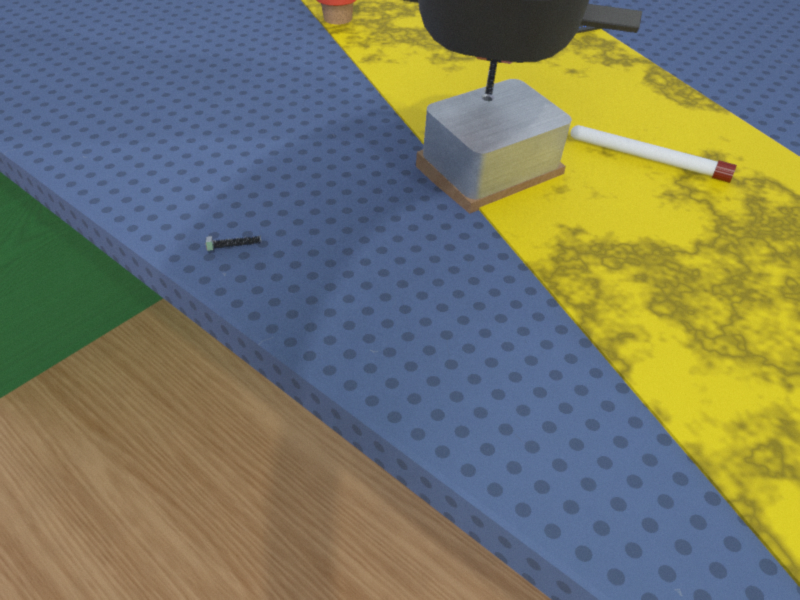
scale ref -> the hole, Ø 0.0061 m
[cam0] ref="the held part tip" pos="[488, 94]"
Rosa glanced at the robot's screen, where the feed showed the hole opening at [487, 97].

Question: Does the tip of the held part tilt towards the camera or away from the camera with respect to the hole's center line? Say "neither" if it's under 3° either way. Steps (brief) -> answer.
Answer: If it were straight, the held part would be seen about 60° from end-on
It's seen about 81° from end-on
Its rear end leans 81 - 60 = 21° away from the camera, so its tip points towards the camera
Final answer: towards
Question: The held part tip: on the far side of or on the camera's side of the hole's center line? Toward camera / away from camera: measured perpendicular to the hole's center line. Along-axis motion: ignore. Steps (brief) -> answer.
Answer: Tip at [488, 94], hole at [487, 97]
Gap along the axis ≈ 4.6 mm
Pushed straight in, it lands at [487, 101]
Its miss has a component of 3.5 px towards the camera
Scale that way ≈ 0.9 px/mm
Offset = 3.5 / 0.9 = 3.9 mm
Final answer: camera's side
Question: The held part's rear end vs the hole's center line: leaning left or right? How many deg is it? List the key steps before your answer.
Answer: Tip at [488, 94]
10 mm back along its center line: [491, 76]
If it were straight, that would be at [490, 78]
The difference has a component of 0.2 px right
At about 1.73 px/mm, that's 0.2 / 1.73 = 0.1 mm
Its rear end leans asin(0.1 / 10) = 1° that way, so its tip points left
Final answer: right, 1°
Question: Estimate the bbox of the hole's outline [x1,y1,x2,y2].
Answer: [482, 94, 492, 100]
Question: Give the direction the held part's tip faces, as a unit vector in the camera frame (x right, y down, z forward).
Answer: [-0.12, 0.89, 0.44]
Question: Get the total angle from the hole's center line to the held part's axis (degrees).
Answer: 22°
